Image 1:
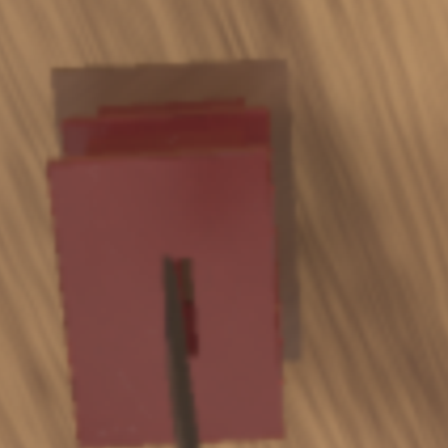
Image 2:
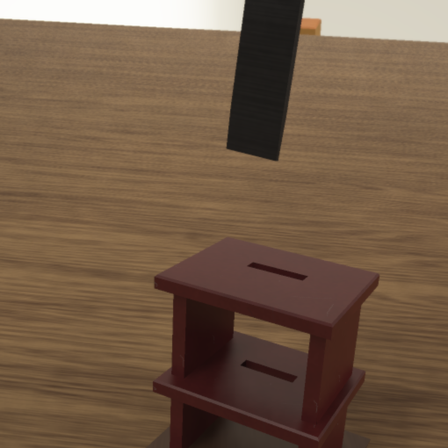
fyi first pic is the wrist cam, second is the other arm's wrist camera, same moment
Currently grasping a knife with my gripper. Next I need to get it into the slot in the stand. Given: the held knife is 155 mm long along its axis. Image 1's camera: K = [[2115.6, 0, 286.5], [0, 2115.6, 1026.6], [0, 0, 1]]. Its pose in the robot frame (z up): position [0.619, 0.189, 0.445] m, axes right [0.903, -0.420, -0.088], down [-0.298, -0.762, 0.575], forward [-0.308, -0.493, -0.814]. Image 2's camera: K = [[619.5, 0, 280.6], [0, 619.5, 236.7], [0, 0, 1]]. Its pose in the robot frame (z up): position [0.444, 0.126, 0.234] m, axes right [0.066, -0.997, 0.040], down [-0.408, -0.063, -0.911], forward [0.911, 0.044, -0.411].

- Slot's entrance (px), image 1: [184, 308]
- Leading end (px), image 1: [169, 303]
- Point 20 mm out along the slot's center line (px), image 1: [178, 358]
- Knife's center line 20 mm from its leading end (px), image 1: [177, 366]
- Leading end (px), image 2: [251, 154]
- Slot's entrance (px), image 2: [277, 271]
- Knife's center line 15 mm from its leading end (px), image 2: [263, 73]
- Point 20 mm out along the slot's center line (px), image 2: [285, 172]
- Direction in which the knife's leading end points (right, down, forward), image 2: [-0.16, 0.95, 0.28]
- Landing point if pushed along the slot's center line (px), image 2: [244, 263]
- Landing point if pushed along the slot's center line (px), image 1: [176, 251]

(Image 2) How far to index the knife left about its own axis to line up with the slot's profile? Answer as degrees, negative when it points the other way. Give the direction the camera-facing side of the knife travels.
-3

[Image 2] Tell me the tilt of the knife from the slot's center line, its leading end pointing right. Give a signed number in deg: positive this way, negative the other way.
-5

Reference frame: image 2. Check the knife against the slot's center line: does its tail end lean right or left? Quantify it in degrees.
5° right

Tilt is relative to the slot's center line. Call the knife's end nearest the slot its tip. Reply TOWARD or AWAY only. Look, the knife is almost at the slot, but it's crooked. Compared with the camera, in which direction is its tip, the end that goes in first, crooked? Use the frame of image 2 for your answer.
TOWARD

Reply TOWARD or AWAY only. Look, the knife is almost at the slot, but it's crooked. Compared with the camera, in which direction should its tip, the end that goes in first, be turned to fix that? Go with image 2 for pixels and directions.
AWAY

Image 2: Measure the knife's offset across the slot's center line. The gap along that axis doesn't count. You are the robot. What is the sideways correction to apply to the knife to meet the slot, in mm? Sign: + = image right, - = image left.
+6.6 mm

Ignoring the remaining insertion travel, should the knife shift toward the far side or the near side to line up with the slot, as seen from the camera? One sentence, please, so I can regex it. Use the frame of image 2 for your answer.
It should shift toward the near side.

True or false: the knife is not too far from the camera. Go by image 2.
False

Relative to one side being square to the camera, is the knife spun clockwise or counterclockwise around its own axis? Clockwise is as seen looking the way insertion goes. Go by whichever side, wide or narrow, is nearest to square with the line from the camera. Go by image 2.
Clockwise
